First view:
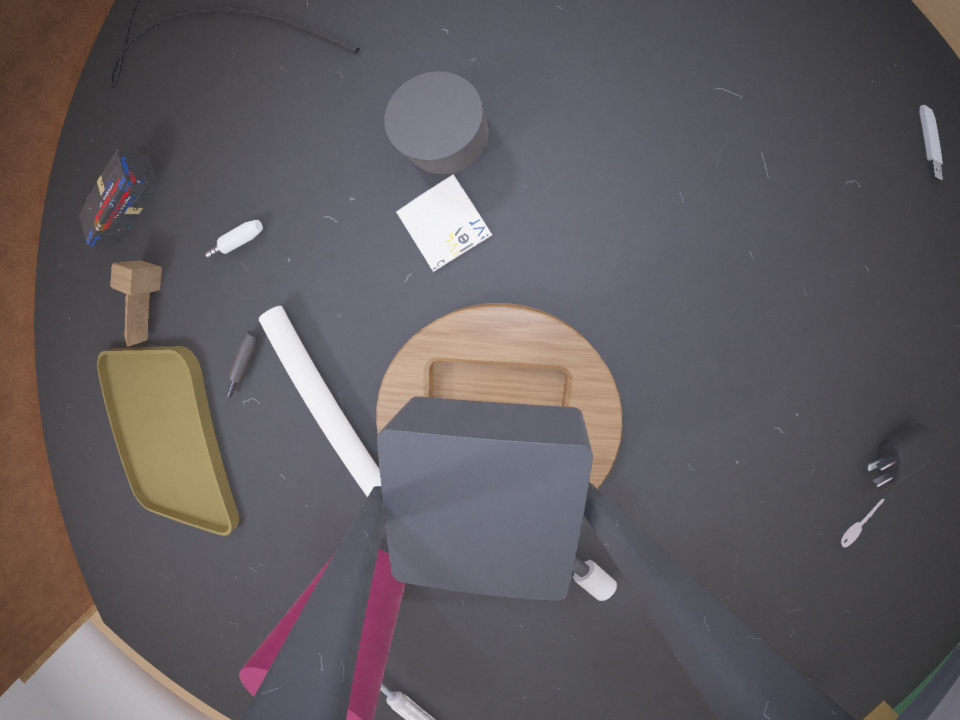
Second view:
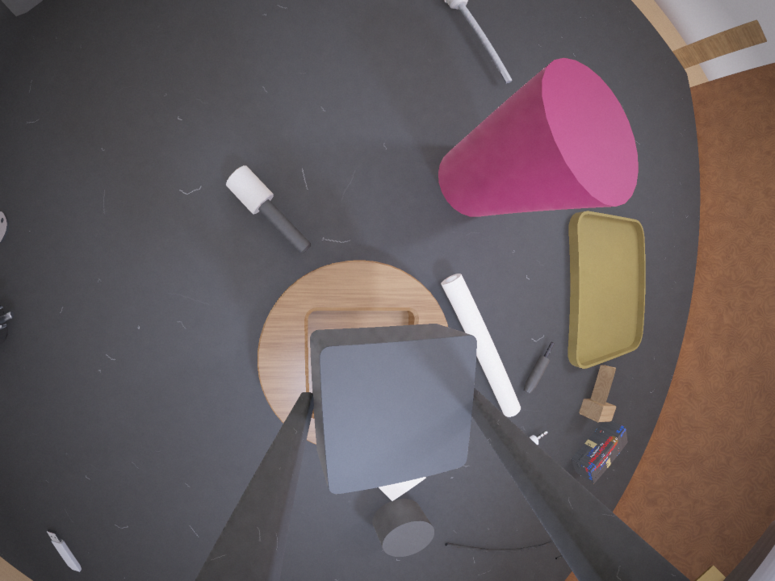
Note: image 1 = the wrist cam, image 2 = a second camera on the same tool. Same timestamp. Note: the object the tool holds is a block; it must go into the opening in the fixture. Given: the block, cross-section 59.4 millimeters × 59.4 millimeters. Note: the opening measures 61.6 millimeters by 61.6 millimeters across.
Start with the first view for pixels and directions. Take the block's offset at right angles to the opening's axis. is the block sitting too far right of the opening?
yes
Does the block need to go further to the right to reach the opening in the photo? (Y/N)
N
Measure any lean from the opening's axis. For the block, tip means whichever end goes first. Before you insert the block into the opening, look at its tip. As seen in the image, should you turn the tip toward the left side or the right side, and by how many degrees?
The left side, 2 degrees
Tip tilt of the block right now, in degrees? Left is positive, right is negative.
-2°
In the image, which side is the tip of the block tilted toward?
Right
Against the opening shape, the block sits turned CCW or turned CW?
CCW
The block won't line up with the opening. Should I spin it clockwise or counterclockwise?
Spin it 2° clockwise.
